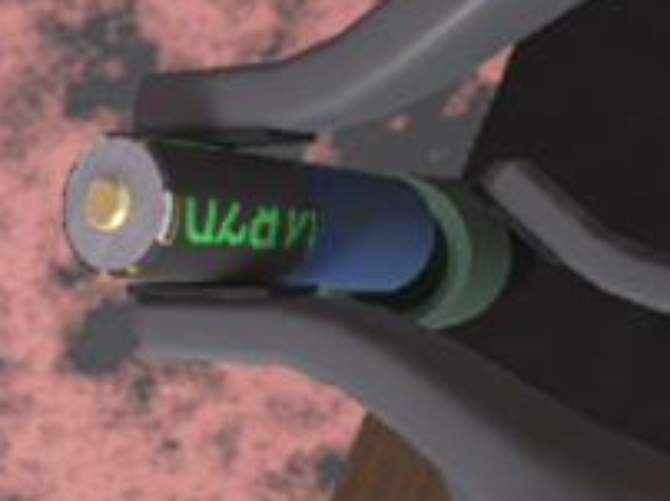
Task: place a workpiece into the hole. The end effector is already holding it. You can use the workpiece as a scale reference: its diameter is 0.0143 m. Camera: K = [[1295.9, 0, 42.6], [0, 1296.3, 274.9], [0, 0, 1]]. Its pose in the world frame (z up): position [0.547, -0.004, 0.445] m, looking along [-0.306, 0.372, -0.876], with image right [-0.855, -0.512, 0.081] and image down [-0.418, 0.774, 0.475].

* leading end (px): (382, 233)
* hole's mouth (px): (386, 255)
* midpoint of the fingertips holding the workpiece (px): (153, 216)
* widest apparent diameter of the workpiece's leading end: 115 px
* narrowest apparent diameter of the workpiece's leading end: 102 px
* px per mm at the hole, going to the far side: 6.7
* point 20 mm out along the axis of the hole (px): (337, 259)
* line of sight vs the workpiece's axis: 31°
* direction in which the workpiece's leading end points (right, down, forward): [0.71, 0.03, 0.71]
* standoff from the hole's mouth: 27.9 mm
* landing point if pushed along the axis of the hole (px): (447, 231)

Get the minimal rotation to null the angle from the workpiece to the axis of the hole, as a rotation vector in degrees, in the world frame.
[3, -12, -3]

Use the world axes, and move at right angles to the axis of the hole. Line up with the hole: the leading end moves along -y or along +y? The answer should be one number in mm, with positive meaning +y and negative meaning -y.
8.2

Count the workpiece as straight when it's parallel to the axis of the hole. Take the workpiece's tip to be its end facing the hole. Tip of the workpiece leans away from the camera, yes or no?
No

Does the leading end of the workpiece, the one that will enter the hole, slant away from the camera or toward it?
toward

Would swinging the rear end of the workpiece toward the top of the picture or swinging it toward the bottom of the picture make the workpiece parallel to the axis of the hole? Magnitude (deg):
5° down

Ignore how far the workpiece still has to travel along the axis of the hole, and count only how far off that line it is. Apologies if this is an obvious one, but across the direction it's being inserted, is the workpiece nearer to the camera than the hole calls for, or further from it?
nearer

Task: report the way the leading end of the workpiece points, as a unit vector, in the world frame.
[-0.84, -0.07, -0.54]
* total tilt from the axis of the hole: 13°
